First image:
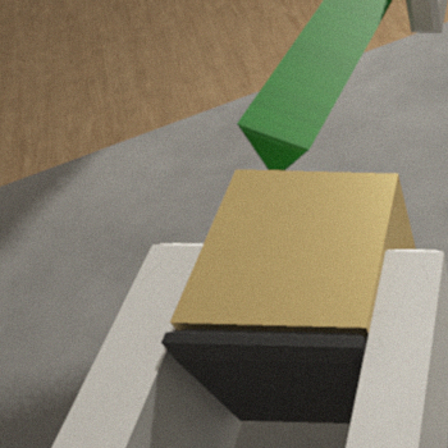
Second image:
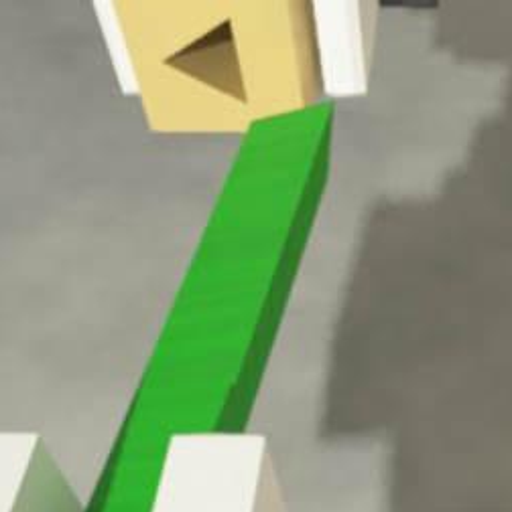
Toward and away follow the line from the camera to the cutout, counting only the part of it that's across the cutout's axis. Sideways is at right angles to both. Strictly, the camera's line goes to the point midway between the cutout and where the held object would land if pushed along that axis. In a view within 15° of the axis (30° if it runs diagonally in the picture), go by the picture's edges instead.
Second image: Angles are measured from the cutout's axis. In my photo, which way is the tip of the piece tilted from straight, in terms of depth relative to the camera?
Toward the camera
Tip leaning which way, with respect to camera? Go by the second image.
Toward the camera.
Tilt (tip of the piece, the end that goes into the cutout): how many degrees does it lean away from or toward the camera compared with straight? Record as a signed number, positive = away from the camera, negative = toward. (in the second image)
-5°
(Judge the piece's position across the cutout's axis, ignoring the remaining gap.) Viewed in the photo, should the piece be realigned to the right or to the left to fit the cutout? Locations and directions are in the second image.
Left
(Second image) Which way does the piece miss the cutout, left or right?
right
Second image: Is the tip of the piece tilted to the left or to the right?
The tip is tilted to the right.
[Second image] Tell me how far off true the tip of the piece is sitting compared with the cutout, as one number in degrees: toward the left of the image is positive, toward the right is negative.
-5°
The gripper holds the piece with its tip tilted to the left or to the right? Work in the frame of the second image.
The tip is tilted to the right.
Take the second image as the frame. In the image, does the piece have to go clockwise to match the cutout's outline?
No.
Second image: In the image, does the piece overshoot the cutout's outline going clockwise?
Yes.
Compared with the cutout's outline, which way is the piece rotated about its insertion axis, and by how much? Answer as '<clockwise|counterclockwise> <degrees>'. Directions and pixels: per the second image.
clockwise 11
